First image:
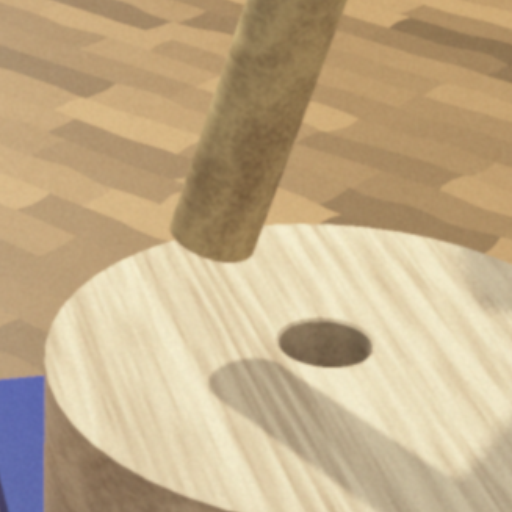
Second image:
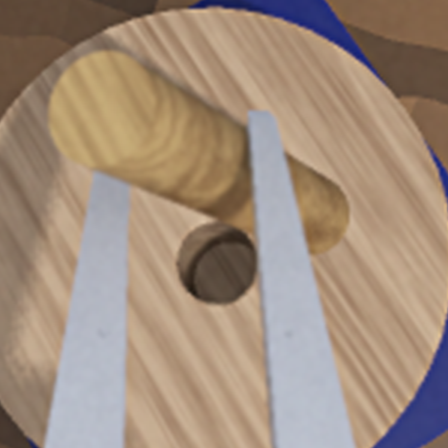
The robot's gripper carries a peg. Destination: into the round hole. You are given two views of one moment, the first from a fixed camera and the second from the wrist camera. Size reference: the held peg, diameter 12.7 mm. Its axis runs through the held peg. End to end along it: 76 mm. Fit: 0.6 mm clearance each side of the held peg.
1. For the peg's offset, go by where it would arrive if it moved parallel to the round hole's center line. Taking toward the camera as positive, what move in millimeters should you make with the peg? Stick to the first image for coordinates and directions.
-0.9 mm

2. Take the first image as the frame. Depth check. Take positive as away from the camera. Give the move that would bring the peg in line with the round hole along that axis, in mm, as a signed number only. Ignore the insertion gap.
+0.9

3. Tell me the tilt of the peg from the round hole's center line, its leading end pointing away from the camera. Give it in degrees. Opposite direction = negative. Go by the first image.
3

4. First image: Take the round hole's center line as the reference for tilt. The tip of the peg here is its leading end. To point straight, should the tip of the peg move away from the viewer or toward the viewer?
toward
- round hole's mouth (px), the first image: [325, 342]
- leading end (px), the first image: [212, 237]
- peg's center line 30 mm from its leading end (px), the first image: [276, 55]
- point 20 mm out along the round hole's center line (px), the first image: [335, 219]
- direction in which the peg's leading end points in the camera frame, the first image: [-0.30, 0.82, 0.48]
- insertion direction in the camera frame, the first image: [-0.05, 0.90, 0.44]
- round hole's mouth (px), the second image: [216, 261]
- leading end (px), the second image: [310, 214]
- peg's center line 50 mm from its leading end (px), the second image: [193, 154]
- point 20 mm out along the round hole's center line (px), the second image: [203, 245]
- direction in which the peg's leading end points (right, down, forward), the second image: [0.40, 0.31, 0.86]
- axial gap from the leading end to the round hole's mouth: 16.4 mm
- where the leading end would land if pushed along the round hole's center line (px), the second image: [313, 230]
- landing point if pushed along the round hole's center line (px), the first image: [207, 337]
